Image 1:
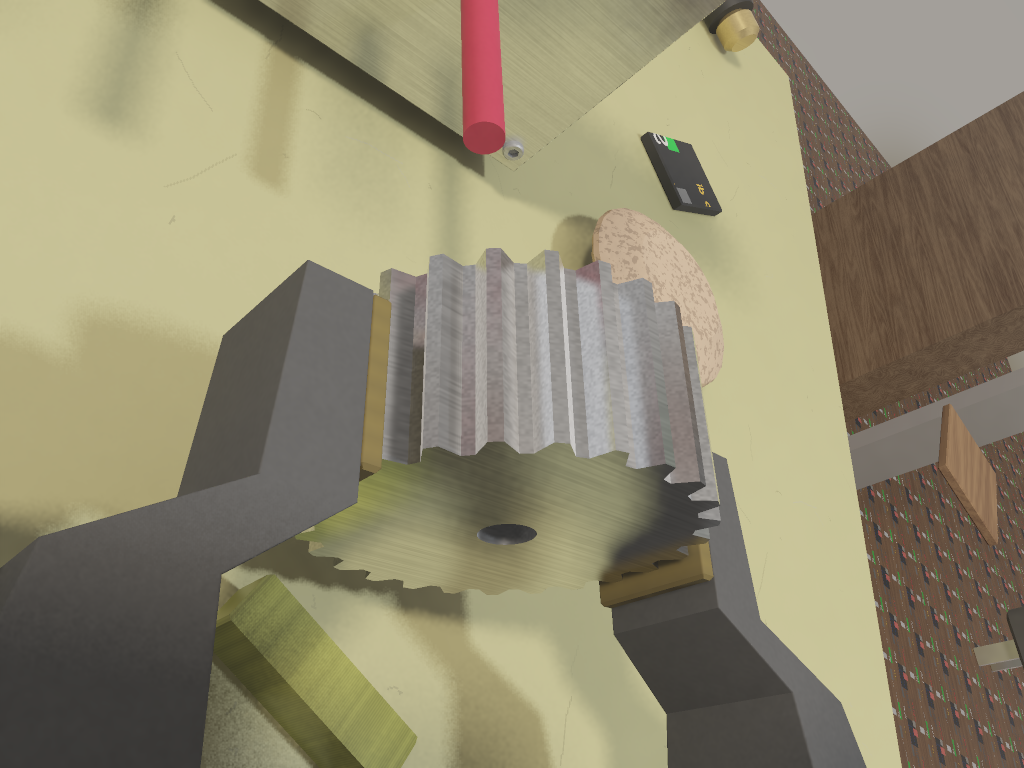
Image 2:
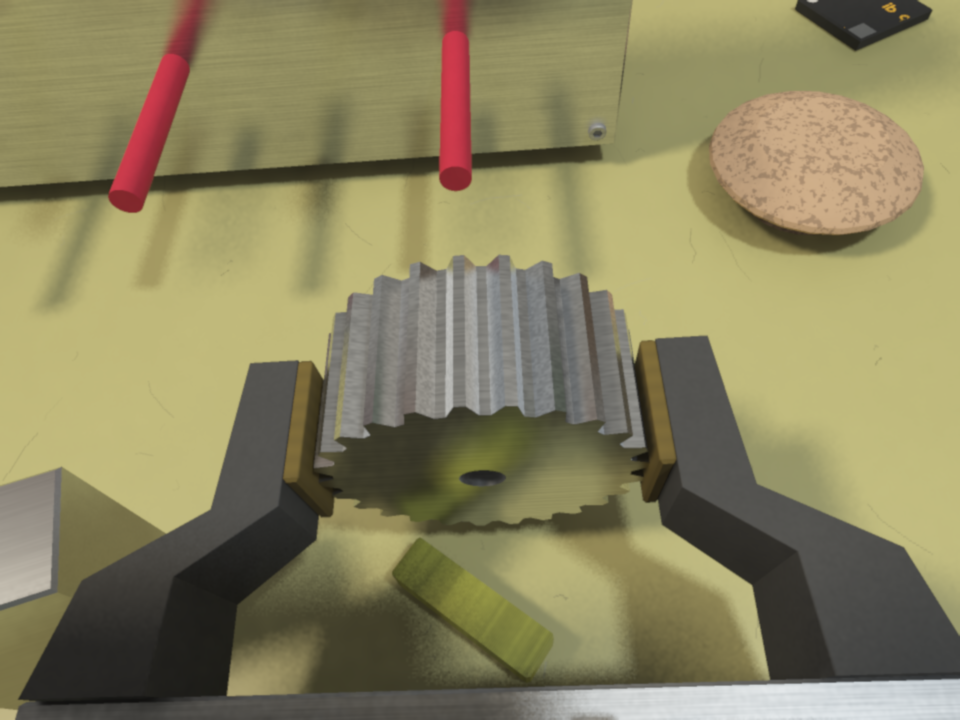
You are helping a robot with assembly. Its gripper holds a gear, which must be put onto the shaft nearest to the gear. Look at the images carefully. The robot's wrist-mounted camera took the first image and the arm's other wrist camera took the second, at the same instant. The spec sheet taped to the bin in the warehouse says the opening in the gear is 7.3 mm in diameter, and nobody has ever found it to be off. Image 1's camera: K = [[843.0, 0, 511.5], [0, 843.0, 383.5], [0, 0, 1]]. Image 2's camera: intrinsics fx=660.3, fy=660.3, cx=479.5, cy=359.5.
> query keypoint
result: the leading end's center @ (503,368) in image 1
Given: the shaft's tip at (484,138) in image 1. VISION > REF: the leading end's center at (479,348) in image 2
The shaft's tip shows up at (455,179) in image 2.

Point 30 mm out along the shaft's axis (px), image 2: (455,295)
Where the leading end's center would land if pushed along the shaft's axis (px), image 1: (494,158)
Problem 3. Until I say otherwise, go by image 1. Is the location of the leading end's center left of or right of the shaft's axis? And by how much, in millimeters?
Right, 1 mm
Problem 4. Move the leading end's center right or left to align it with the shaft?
Left
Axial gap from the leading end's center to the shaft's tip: 40 mm
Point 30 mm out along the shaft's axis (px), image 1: (489,290)
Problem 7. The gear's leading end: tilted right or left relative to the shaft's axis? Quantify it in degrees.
Right, 1 degree
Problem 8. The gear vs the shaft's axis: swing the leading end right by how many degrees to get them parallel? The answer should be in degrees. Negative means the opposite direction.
-1
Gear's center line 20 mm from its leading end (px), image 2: (482,456)
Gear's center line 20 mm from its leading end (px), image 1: (506,506)
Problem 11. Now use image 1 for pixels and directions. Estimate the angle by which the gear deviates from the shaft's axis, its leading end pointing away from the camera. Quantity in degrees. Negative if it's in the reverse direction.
-1
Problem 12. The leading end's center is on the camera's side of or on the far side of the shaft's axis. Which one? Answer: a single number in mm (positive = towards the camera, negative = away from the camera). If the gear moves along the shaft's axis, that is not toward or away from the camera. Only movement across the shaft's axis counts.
-4
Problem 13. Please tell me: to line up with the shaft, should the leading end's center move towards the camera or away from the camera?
Towards
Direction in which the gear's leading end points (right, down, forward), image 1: [-0.02, -0.86, 0.50]
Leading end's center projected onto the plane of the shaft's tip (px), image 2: (475,185)
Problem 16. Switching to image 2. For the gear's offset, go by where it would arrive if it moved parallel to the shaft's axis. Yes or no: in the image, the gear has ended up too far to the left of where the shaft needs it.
No
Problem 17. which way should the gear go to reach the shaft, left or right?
left
